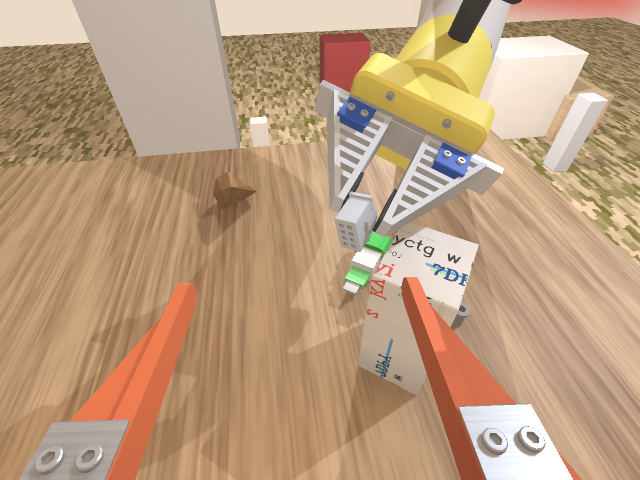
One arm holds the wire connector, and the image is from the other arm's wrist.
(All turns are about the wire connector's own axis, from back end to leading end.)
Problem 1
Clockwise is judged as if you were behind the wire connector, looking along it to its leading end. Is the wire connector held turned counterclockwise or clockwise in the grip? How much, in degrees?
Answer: 26° clockwise
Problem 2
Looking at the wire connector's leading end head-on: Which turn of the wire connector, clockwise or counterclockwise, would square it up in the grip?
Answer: Clockwise
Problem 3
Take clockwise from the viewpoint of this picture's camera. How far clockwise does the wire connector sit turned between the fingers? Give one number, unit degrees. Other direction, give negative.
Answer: -26
